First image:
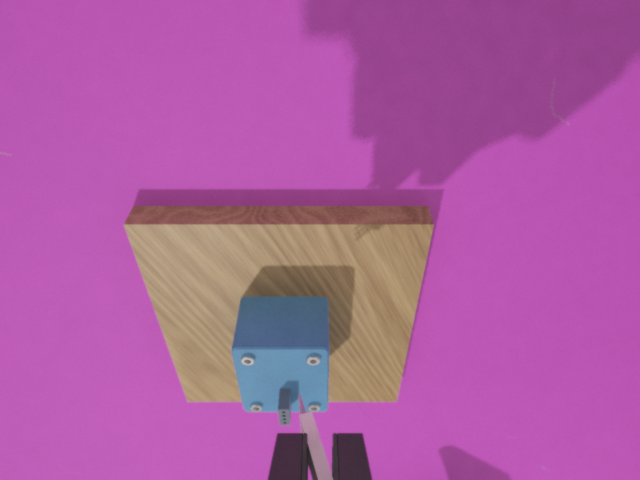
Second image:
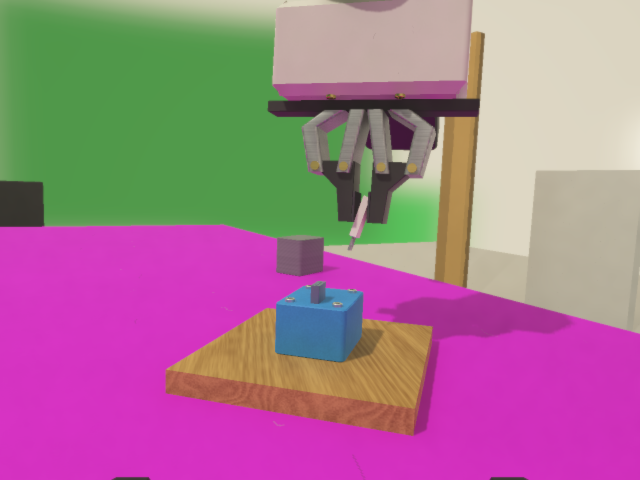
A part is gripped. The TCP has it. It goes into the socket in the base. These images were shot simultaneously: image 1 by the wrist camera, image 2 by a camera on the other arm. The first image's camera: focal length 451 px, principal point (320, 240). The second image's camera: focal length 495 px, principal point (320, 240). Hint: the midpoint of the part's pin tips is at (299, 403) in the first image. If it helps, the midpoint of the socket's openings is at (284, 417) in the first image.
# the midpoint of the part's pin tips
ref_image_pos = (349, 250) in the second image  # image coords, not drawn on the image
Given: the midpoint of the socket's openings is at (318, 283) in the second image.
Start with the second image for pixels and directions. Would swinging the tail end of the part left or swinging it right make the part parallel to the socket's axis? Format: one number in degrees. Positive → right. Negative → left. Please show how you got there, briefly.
Tip at (349, 250)
20 mm back along its center line: (362, 214)
If it were straight, that would be at (351, 212)
The difference has a component of 11.6 px right
At about 1.93 px/mm, that's 11.6 / 1.93 = 6.0 mm
Its tail end leans asin(6.0 / 20) = 17° that way, so its tip points left
Answer: -17
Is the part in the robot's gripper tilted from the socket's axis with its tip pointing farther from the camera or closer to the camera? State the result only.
Closer
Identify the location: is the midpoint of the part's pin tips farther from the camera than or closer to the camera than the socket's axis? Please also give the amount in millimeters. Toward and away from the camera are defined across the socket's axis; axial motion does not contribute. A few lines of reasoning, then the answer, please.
The second image: tip at (349, 250), socket at (318, 283)
The first image: tip at (299, 403), socket at (284, 417)
Let g be the gap along the axis, d the offset away from the second image's camera, and s the offset to the right in the second image
s ≈ 14.5 mm
In the second image it looks 17.9 mm out along the axis: 0.98 g + 0.2 d - 0.01 s = 17.9
In the first image it looks -4.1 mm out along the axis: 0.88 g - 0.44 d - 0.15 s = -4.1
Solving: g = 12.4 mm, d = 29.3 mm
Answer: Farther, 29.3 mm
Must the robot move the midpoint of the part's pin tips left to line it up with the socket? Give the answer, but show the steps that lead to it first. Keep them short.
Tip at (349, 250), socket at (318, 283)
Gap along the axis ≈ 12.4 mm
Pushed straight in, it lands at (348, 273)
Its miss has a component of 29.3 px right
Scale that way ≈ 2.02 px/mm
Offset = 29.3 / 2.02 = 14.5 mm
Answer: Yes
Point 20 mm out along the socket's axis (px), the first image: (280, 474)
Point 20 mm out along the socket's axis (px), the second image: (320, 241)
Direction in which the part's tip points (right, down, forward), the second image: [-0.34, 0.94, 0.06]
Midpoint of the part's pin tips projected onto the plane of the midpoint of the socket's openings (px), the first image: (301, 368)
